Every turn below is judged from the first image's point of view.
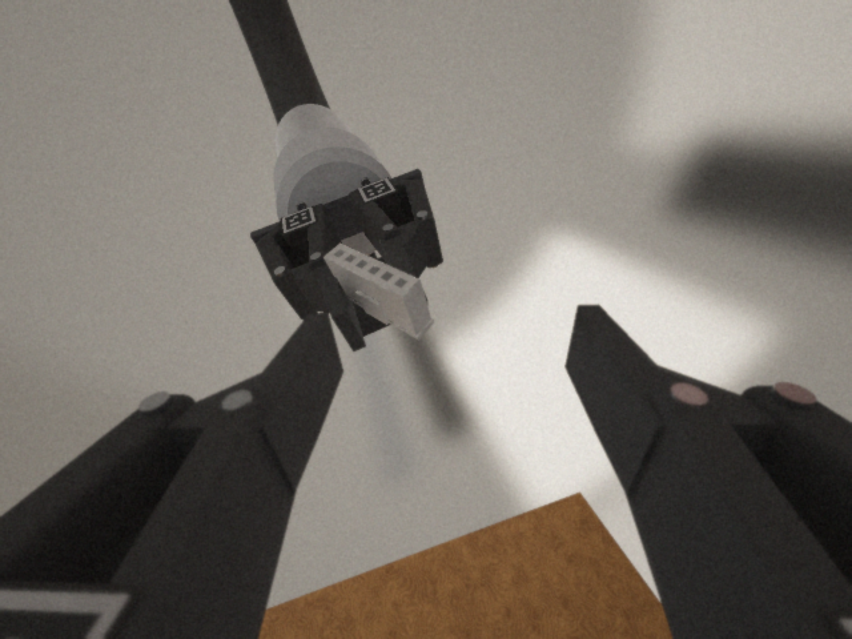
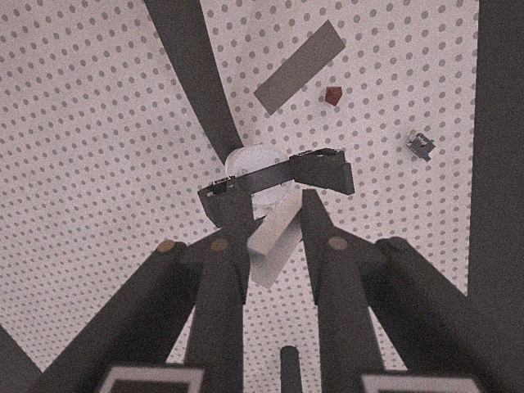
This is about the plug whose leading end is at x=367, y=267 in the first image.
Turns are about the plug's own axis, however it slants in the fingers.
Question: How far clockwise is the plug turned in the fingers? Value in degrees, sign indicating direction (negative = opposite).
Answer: -30

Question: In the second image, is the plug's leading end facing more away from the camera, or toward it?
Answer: Away

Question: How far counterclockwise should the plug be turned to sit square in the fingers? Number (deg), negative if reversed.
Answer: -30
